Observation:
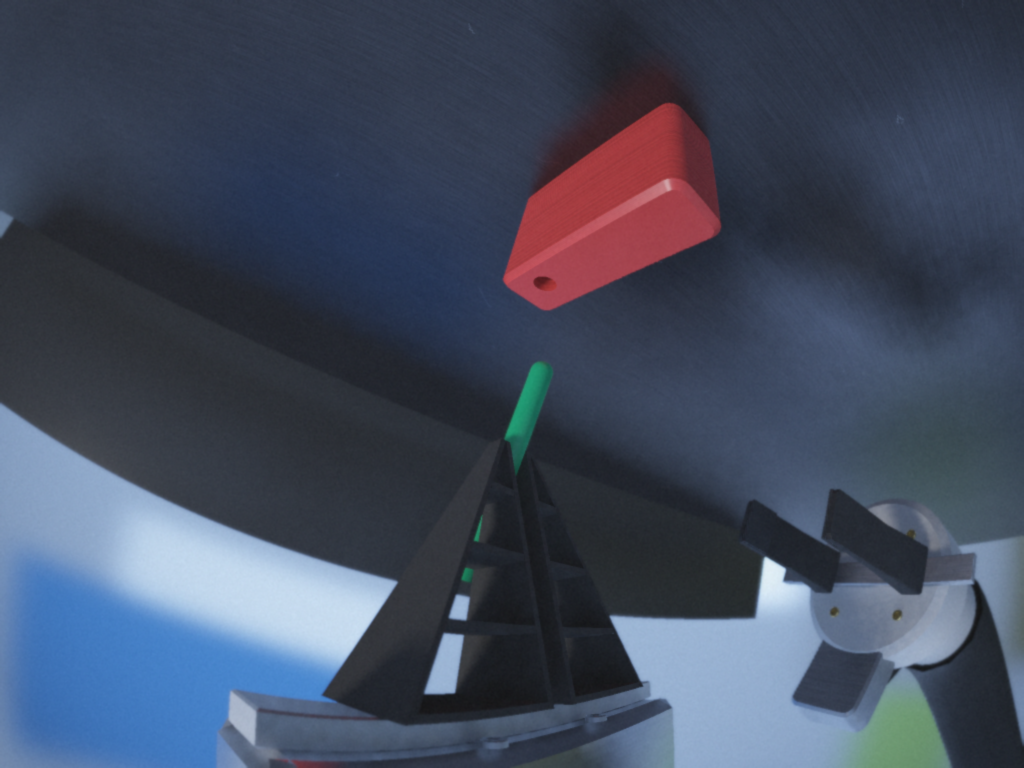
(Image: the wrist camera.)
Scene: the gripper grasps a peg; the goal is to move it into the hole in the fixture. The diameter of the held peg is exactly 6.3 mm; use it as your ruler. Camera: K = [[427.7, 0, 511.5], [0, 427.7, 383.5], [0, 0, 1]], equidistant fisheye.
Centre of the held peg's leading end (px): (545, 362)
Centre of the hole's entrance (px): (544, 283)
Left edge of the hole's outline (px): (533, 281)
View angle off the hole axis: 53 deg
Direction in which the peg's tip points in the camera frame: [0.35, -0.89, 0.28]
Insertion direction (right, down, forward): [0.23, -0.89, 0.38]
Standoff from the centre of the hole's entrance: 21.5 mm
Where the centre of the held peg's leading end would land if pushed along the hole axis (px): (558, 300)

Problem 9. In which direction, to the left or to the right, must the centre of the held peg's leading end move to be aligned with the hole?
Left

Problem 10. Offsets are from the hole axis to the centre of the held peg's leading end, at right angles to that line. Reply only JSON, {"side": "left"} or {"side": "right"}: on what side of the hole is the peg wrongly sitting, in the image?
{"side": "right"}

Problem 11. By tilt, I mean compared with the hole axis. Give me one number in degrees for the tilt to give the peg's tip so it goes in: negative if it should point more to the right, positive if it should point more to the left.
+7°

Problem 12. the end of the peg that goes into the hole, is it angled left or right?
right

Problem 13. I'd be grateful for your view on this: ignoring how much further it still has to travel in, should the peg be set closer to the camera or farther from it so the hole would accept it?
closer

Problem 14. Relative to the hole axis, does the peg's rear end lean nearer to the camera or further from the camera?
Further

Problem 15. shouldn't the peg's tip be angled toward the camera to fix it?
no
